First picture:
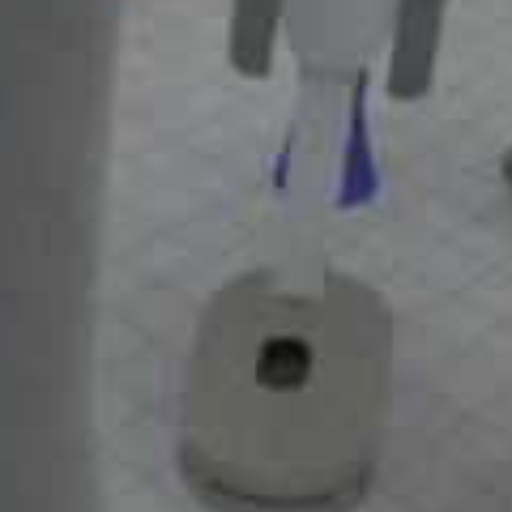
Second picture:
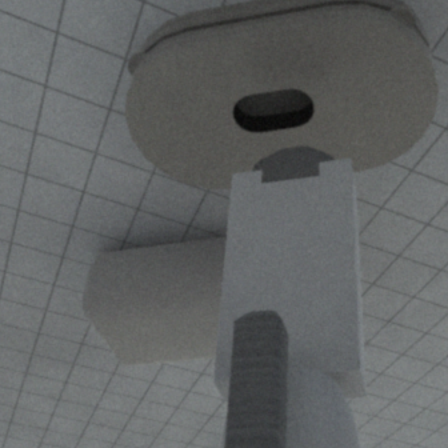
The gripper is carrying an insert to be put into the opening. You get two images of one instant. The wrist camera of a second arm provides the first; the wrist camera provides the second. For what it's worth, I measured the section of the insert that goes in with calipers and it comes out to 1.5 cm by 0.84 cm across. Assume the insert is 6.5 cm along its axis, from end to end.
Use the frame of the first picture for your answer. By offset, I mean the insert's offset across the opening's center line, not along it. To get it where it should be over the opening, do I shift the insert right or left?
left

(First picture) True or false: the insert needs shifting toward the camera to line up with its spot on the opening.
True

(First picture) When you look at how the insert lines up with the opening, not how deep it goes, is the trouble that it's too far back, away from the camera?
Yes

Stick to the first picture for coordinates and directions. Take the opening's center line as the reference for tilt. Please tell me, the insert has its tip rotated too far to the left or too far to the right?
Too far to the left.

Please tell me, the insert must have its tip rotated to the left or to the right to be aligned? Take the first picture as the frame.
To the right.
